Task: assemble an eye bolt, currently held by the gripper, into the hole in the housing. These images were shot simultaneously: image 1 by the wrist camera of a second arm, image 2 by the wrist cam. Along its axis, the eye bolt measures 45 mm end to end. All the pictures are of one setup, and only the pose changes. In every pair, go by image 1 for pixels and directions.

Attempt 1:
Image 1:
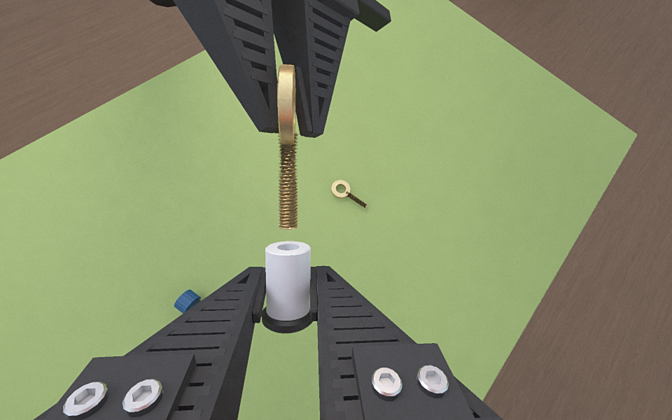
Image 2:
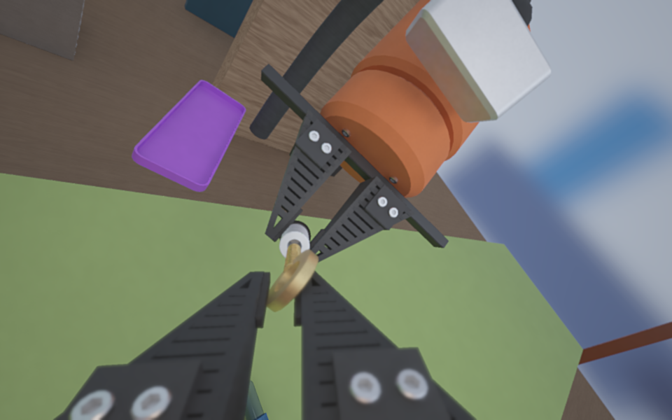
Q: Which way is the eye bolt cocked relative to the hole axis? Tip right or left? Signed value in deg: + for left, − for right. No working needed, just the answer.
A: 0
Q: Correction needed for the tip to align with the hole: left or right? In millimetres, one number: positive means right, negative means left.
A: 0.0
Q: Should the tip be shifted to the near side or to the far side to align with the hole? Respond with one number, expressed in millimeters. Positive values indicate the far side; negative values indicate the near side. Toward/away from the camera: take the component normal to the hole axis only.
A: 0.0

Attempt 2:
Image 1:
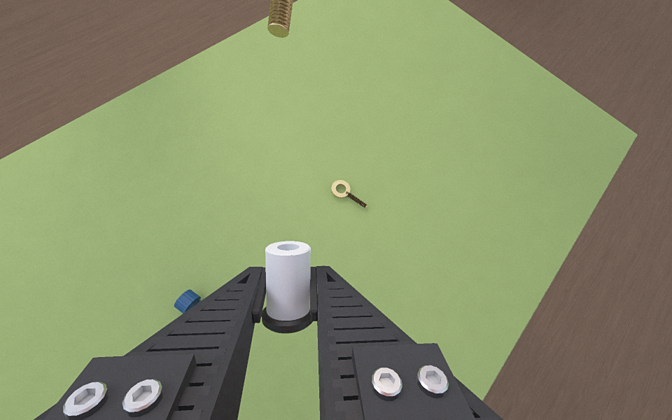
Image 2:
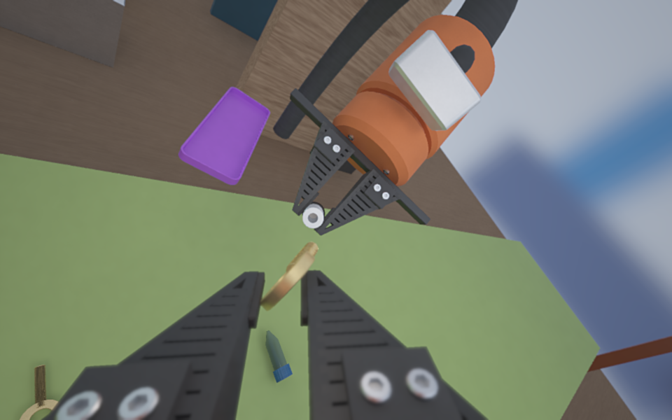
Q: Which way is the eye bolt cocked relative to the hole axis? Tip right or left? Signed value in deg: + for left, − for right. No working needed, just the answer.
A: 8
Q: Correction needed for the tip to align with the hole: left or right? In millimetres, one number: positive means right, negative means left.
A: 2.6
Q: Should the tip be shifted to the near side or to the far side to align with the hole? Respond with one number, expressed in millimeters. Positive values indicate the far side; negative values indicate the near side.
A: -2.2

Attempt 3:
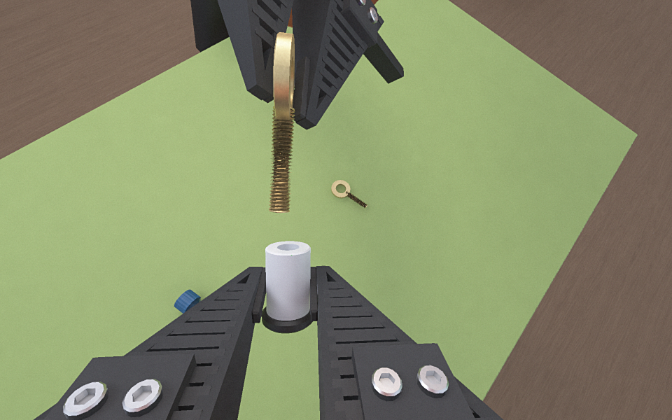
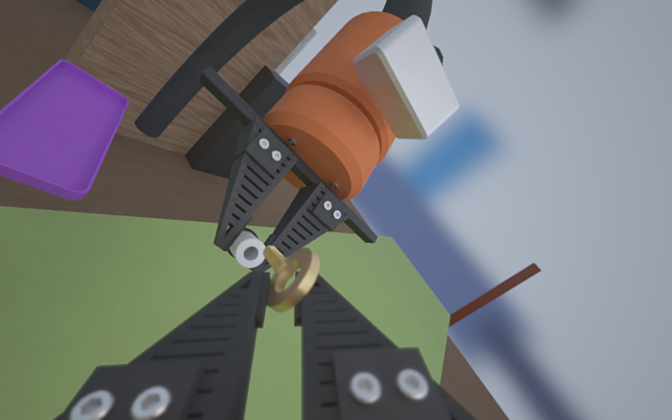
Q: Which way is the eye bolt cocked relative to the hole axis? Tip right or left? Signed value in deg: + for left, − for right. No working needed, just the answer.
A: 3
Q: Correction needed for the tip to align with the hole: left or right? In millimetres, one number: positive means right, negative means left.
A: 2.5
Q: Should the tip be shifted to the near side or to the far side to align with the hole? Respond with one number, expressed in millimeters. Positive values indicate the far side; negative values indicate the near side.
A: 5.6
